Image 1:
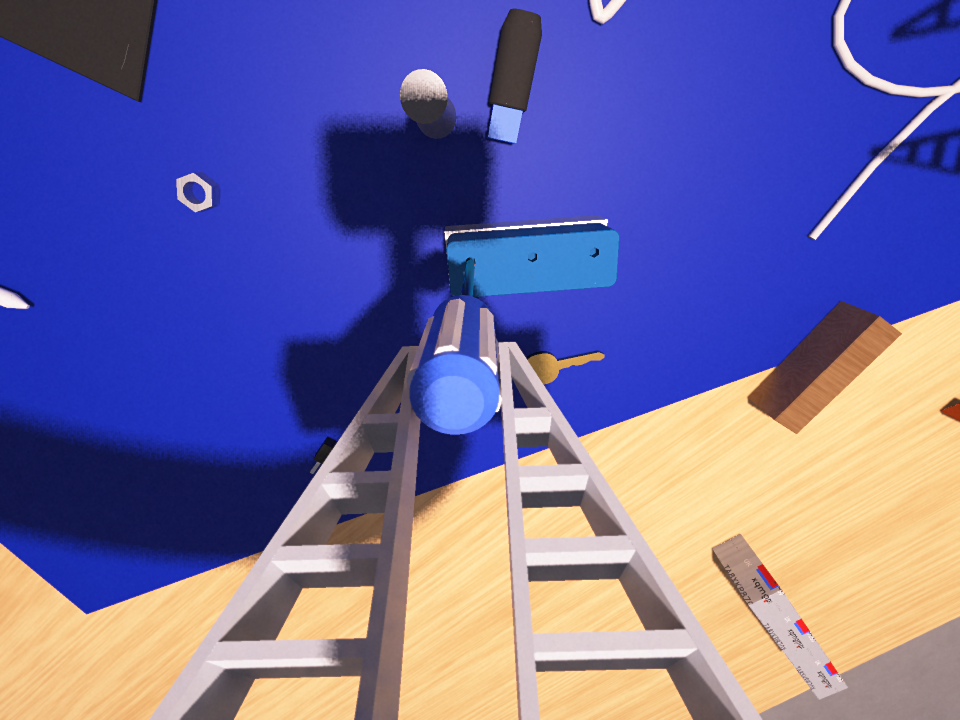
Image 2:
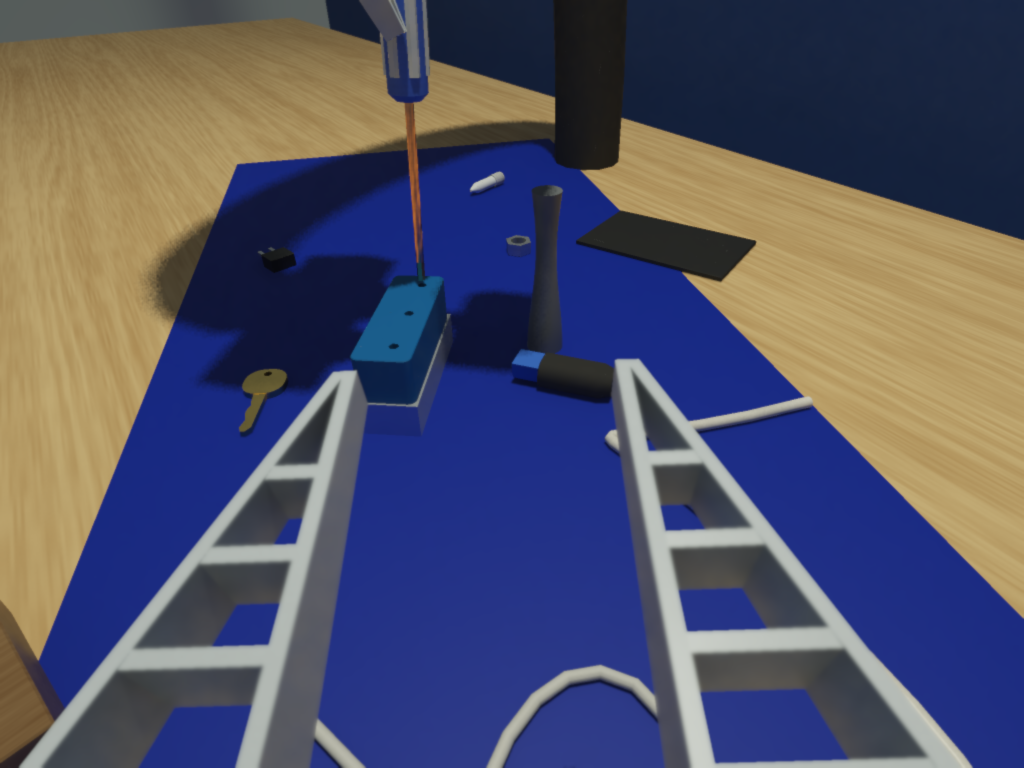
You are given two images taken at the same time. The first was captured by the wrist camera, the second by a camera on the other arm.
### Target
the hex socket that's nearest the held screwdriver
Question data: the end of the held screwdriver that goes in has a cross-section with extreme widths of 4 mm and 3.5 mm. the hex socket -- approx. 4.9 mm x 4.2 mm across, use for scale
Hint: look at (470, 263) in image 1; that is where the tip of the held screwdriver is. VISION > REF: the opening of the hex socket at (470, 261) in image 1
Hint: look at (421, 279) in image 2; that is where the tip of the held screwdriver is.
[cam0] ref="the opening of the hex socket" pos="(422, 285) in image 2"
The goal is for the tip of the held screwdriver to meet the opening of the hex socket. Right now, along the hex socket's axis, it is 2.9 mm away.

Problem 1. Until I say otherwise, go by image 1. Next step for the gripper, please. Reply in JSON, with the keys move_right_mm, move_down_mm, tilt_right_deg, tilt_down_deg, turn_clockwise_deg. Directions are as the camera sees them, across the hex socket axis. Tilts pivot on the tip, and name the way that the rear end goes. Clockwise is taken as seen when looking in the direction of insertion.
{"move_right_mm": 0.0, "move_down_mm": -0.1, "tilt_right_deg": 3, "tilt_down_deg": 1, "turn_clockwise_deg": -1}
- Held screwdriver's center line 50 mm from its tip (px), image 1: (467, 291)
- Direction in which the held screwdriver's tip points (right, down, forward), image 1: [0.01, -0.40, 0.92]
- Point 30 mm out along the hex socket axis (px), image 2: (415, 229)
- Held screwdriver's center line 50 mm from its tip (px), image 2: (414, 179)
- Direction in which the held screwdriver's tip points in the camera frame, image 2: [-0.02, 0.83, 0.56]
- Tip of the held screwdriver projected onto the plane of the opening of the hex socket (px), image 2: (422, 285)
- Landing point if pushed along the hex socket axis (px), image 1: (470, 261)
